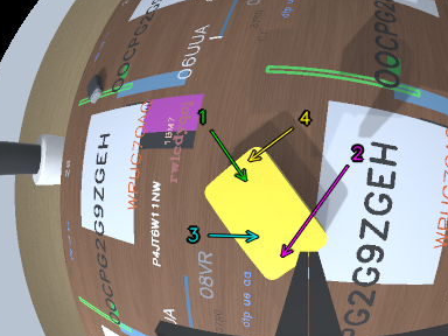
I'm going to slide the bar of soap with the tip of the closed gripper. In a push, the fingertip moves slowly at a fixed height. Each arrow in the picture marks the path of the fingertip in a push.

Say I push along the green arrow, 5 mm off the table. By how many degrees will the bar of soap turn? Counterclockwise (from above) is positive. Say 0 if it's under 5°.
0
